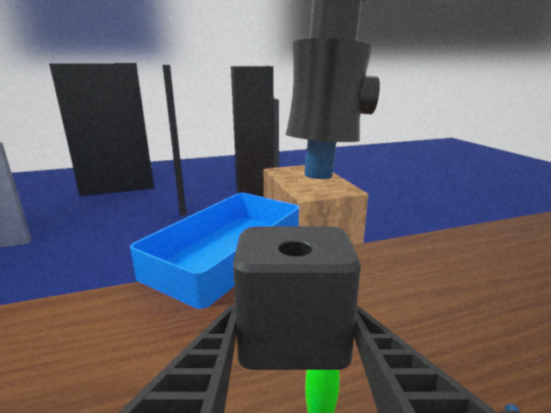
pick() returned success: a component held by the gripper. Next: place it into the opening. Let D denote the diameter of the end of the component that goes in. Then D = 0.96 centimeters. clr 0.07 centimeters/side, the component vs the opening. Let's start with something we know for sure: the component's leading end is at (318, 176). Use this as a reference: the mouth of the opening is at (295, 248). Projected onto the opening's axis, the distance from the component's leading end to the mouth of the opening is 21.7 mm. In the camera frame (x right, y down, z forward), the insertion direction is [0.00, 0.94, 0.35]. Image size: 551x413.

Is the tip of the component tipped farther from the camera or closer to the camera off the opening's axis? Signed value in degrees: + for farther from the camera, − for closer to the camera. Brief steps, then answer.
If it were straight, the component would be seen about 74° from end-on
It's seen about 78° from end-on
Its back end leans 78 - 74 = 4° farther from the camera, so its tip points closer to the camera
=> -4
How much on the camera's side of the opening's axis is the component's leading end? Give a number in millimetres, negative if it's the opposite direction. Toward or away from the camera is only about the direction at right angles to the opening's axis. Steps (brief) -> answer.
Tip at (318, 176), opening at (295, 248)
Gap along the axis ≈ 21.7 mm
Pushed straight in, it lands at (315, 234)
Its miss has a component of 14.3 px farther from the camera
Scale that way ≈ 1.27 px/mm
Offset = 14.3 / 1.27 = 11.3 mm
=> -11.3
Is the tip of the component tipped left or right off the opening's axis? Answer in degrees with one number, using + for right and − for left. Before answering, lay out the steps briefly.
Tip at (318, 176)
50 mm back along its center line: (335, 11)
If it were straight, that would be at (325, 9)
The difference has a component of 11.0 px right
At about 3.45 px/mm, that's 11.0 / 3.45 = 3.2 mm
Its back end leans asin(3.2 / 50) = 4° that way, so its tip points left
=> -4
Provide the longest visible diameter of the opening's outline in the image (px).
33 px
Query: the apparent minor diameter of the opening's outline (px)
15 px
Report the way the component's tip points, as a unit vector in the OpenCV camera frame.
[-0.07, 0.95, 0.29]
